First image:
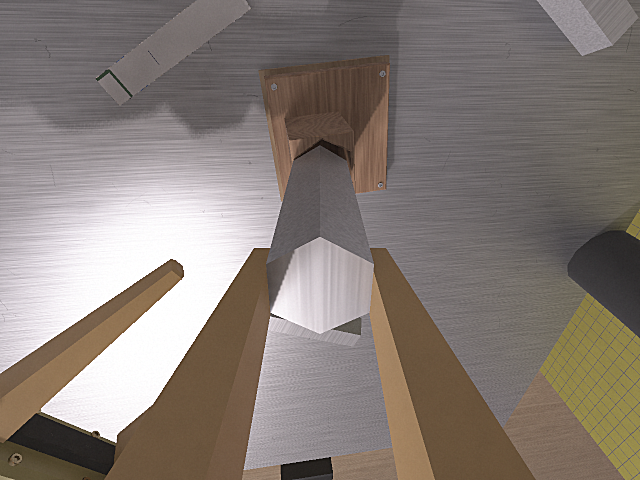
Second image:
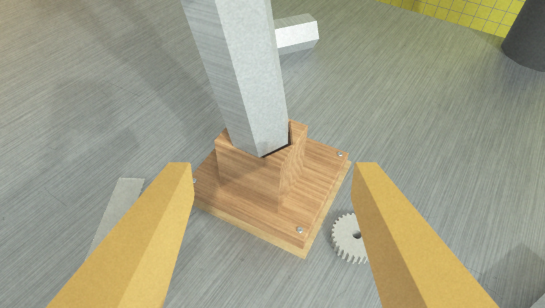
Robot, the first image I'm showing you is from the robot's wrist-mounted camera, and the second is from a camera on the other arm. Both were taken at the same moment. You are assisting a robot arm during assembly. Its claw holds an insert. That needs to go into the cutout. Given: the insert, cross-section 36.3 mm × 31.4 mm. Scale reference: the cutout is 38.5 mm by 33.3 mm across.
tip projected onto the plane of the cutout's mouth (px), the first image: (319, 173)
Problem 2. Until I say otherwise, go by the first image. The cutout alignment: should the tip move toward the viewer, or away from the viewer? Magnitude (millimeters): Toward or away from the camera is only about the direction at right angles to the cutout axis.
0 mm
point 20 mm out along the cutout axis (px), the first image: (330, 184)
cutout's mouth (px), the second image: (262, 132)
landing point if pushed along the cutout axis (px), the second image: (261, 136)
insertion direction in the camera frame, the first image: [-0.14, -0.55, 0.82]
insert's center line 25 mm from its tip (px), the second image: (253, 101)
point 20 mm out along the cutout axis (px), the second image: (262, 106)
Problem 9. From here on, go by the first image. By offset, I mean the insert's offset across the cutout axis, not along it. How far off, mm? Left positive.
4 mm
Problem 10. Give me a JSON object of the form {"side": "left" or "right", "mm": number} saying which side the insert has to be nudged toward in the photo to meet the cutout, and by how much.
{"side": "right", "mm": 4}
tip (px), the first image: (320, 175)
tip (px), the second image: (261, 132)
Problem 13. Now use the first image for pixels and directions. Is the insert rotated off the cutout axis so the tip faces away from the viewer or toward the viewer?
away
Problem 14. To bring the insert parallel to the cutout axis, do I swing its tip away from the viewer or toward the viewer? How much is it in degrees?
8 deg toward
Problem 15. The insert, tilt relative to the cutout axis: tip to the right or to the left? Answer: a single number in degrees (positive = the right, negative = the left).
6
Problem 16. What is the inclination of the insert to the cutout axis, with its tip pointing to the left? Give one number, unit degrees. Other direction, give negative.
-6
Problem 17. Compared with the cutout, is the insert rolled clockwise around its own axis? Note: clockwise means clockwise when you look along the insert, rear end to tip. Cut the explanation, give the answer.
yes
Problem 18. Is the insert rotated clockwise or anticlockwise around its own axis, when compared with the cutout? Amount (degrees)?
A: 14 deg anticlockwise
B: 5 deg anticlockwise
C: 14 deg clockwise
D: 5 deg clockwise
D
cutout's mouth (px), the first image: (324, 171)
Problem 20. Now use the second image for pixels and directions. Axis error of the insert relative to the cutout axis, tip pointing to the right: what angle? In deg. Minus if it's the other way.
9
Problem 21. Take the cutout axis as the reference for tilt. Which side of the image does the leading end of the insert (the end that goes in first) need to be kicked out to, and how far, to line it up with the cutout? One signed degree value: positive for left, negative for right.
9°
